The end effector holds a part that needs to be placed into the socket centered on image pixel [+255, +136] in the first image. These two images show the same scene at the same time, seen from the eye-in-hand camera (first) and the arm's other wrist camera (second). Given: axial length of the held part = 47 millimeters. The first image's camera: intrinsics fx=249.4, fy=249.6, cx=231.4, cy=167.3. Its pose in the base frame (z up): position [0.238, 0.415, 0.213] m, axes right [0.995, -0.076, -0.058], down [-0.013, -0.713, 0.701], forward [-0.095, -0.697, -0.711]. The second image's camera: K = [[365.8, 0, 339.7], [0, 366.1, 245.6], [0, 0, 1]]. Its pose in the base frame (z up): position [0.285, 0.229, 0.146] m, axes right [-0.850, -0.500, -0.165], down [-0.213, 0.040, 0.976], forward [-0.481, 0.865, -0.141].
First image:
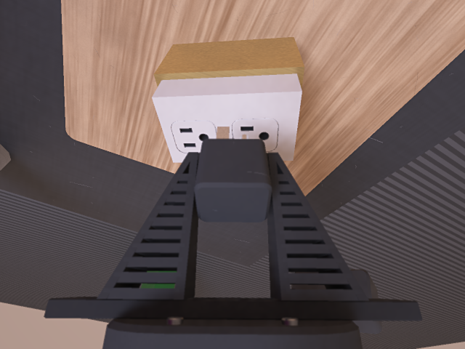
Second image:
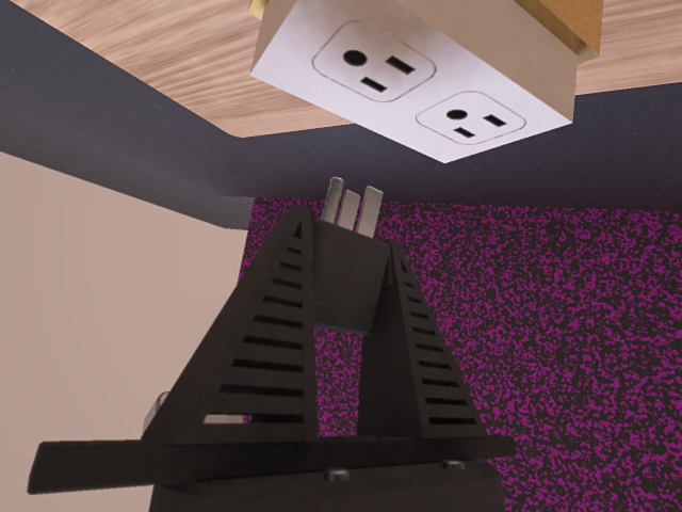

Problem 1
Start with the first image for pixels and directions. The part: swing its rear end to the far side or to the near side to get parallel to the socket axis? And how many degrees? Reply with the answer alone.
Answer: 3° to the far side
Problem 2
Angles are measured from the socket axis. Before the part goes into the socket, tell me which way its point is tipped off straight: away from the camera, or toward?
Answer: Away
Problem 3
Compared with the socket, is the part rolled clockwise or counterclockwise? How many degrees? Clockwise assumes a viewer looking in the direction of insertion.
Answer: 4° clockwise
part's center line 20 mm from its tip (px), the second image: (338, 242)
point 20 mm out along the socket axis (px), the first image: (255, 156)
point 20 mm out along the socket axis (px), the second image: (361, 133)
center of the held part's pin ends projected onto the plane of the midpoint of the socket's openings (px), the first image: (235, 109)
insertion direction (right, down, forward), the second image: [0.16, -0.98, 0.14]
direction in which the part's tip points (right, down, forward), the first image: [0.01, -0.66, 0.75]
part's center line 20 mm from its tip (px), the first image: (233, 161)
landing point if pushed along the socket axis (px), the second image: (364, 110)
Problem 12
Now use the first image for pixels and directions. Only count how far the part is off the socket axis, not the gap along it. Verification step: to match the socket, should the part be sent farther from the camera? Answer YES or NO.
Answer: YES
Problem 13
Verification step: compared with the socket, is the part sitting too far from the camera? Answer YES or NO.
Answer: NO
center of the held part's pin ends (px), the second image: (352, 185)
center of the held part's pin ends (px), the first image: (233, 137)
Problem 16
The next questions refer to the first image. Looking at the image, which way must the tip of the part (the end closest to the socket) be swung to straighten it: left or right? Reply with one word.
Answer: right
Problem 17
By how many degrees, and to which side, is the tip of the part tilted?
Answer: 3° to the left
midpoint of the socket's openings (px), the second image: (372, 67)
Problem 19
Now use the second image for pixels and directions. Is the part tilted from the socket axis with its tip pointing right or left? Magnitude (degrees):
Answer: 4° right
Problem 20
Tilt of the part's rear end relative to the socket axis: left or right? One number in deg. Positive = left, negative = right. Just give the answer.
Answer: 4
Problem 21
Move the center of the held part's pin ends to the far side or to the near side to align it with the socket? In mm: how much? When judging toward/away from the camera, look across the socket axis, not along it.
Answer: 23.9 mm to the near side
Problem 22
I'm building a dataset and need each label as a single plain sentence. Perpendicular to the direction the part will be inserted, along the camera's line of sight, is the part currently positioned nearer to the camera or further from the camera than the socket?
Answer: It is positioned further from the camera.
